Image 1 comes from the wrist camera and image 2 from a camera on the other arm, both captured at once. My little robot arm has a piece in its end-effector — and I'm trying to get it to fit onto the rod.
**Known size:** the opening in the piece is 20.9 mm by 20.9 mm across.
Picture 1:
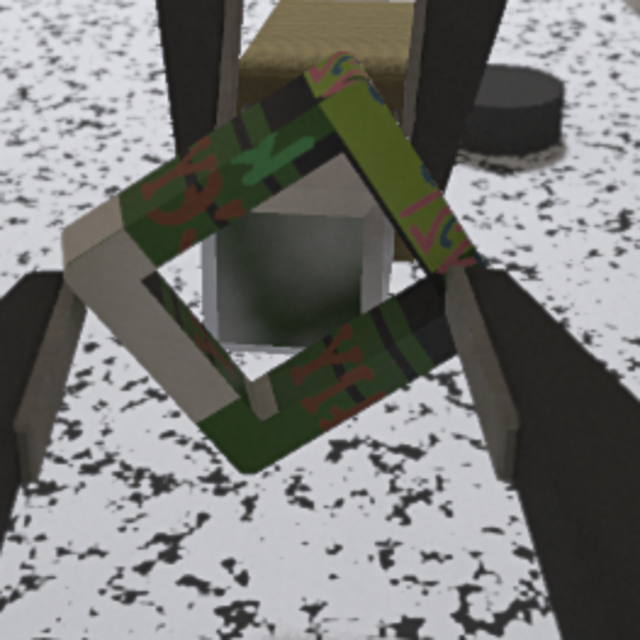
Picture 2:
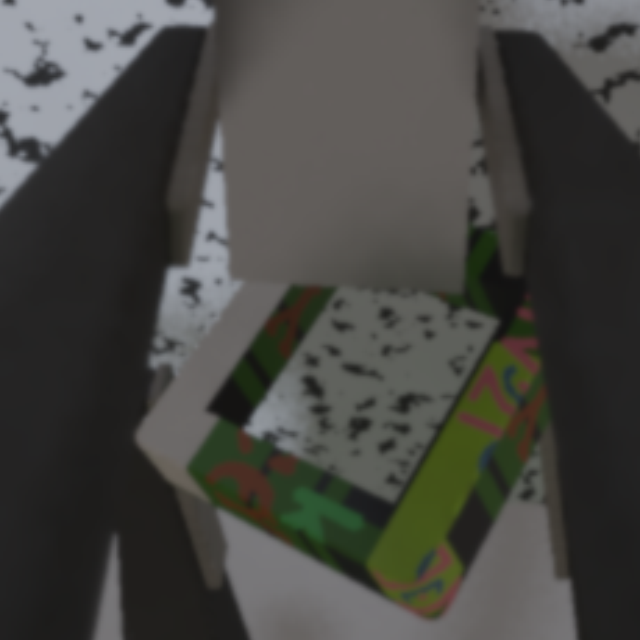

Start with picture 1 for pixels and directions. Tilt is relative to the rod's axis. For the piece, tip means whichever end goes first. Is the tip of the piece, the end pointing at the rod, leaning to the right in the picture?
No

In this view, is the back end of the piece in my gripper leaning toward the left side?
No

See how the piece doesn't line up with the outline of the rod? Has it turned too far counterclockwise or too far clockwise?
counterclockwise

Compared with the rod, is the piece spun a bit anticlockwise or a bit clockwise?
anticlockwise

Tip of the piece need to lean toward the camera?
No

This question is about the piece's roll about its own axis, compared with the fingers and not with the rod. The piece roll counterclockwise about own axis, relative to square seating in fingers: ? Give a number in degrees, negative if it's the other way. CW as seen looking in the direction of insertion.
31

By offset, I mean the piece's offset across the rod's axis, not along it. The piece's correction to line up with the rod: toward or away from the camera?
Away

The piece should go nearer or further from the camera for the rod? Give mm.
Further, 6.6 mm.

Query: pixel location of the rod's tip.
x=288, y=282

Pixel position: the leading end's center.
x=286, y=257

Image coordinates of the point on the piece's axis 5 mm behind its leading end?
x=296, y=287

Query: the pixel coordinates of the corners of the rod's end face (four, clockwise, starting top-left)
x=214, y=209, x=363, y=217, x=359, y=352, x=217, y=342

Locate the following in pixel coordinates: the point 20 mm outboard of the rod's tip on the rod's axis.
x=258, y=376

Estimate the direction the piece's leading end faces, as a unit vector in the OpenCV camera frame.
[-0.18, -0.52, 0.84]

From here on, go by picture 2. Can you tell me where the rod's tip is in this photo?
x=353, y=224

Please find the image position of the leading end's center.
x=358, y=351

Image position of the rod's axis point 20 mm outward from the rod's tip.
x=353, y=381

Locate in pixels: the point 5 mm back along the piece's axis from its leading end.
x=377, y=382

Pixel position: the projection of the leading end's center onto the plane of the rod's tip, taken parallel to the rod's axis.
x=359, y=278

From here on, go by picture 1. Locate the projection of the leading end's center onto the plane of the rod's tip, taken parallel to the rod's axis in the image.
x=297, y=223
